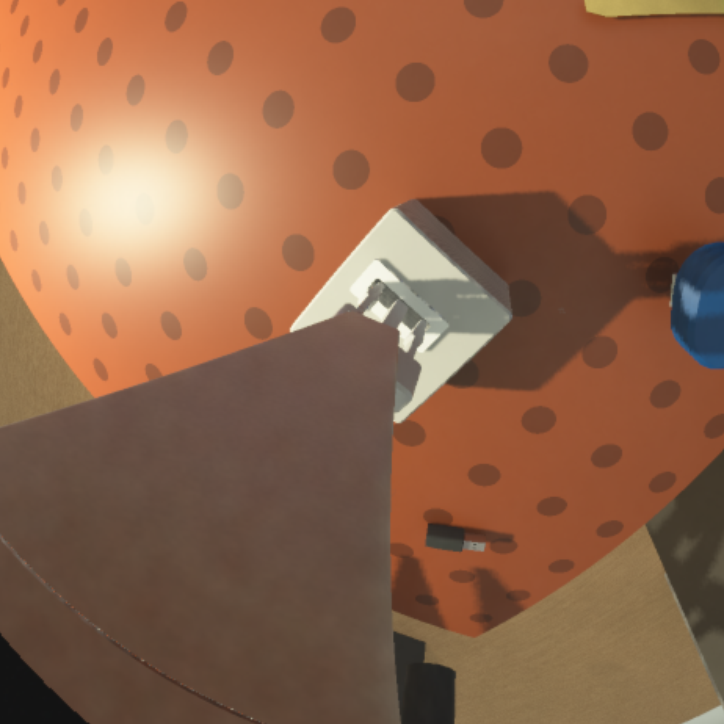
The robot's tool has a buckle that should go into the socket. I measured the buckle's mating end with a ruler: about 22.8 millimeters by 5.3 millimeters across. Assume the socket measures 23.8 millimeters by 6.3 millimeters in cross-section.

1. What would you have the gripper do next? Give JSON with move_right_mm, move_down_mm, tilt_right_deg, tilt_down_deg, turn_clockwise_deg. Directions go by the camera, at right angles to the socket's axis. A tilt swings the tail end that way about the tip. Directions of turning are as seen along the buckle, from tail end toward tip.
{"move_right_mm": -0.2, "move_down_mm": 0.1, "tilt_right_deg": 0, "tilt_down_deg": 0, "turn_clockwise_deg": 0}
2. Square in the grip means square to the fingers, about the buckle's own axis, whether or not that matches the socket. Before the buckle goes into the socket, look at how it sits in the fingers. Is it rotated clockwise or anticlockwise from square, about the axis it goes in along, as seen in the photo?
It's rotated clockwise from square.
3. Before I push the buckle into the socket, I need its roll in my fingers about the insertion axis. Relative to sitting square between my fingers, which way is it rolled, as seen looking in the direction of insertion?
Clockwise
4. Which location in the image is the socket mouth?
x=398, y=308
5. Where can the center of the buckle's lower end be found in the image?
x=398, y=308
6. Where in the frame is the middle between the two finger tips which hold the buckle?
x=365, y=354
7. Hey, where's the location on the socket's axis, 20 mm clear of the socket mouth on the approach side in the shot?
x=384, y=331
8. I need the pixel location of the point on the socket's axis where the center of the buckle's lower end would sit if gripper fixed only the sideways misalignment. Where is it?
x=398, y=308
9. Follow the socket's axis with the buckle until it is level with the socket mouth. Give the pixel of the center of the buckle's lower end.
x=398, y=307
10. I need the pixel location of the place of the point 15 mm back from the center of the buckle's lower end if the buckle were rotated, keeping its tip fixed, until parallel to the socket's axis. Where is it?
x=388, y=325
